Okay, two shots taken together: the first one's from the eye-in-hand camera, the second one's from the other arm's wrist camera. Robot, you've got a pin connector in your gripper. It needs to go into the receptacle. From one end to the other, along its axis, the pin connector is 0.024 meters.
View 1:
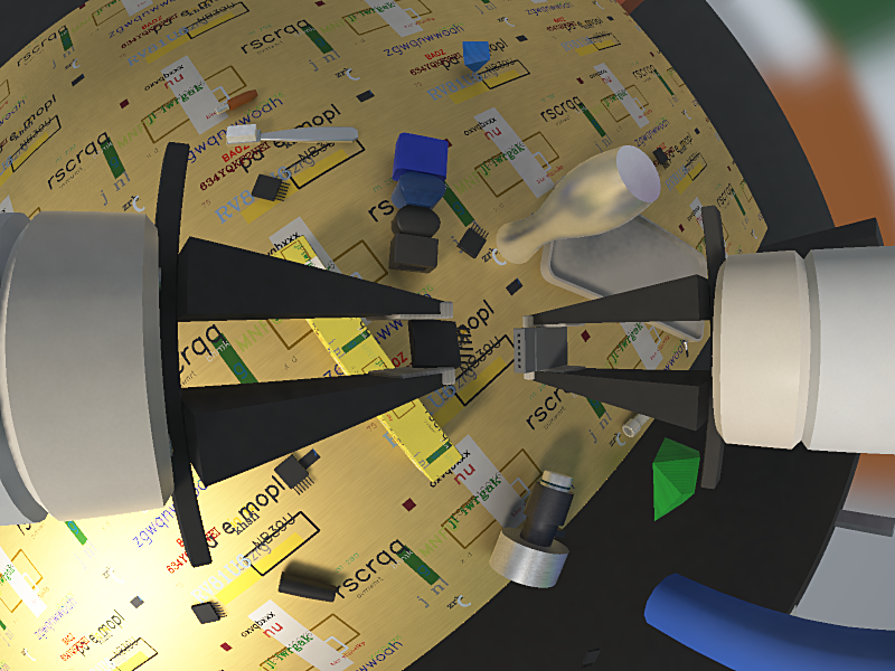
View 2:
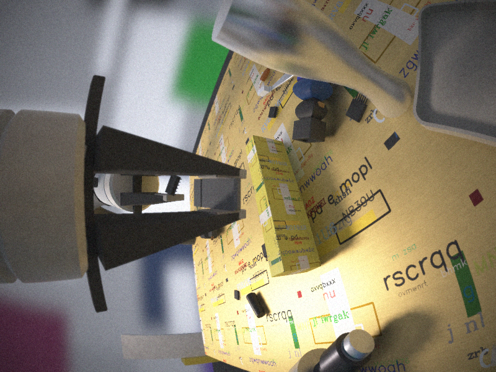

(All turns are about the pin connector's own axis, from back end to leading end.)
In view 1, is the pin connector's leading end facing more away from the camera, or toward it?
Away

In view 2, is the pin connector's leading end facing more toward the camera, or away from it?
Toward

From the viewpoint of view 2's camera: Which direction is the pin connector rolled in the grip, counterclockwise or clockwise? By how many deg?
Clockwise, 19 degrees
